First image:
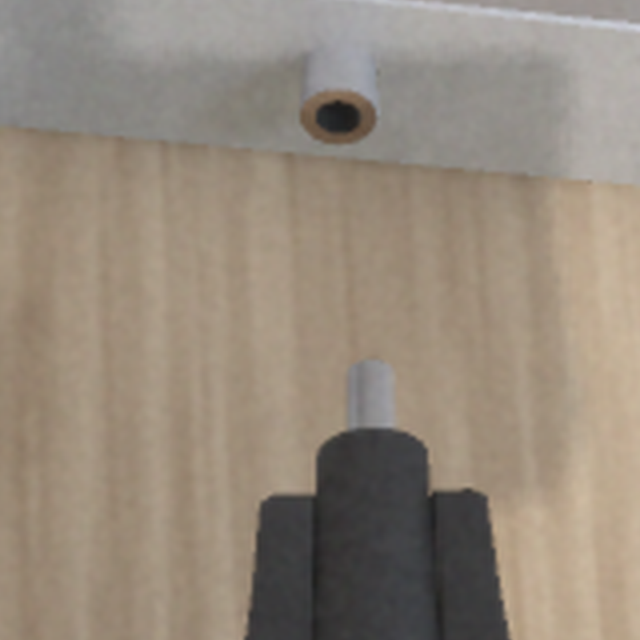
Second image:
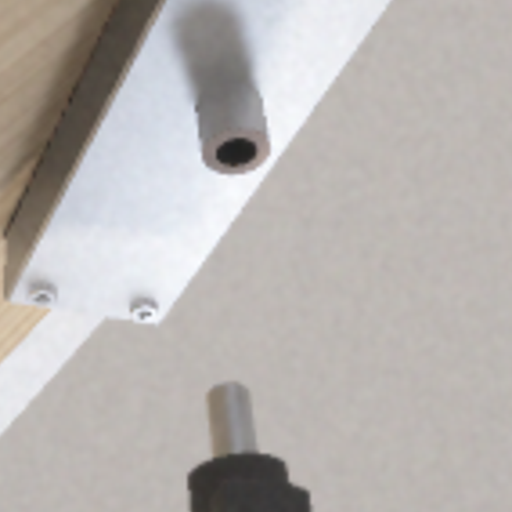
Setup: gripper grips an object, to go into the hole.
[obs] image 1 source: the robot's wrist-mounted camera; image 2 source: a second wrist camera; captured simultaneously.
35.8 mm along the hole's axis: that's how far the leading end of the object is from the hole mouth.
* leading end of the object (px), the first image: (370, 368)
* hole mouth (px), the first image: (338, 117)
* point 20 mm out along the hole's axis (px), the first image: (335, 233)
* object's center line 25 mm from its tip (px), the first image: (375, 588)
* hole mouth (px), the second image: (236, 152)
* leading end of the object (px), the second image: (227, 388)
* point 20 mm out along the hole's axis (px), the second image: (254, 266)
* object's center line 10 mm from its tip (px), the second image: (236, 466)
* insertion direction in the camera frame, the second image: [-0.12, -0.76, 0.64]
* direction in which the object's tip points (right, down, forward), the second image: [-0.11, -0.77, 0.63]
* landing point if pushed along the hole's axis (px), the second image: (198, 167)
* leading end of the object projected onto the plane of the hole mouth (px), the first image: (369, 141)
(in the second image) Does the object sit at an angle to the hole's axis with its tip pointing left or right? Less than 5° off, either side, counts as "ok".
ok
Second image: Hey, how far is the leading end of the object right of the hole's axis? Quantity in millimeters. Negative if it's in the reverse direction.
-5.7
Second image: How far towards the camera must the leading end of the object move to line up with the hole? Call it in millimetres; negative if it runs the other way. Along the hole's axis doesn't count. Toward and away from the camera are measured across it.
2.1
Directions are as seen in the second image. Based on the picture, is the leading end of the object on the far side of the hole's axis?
yes
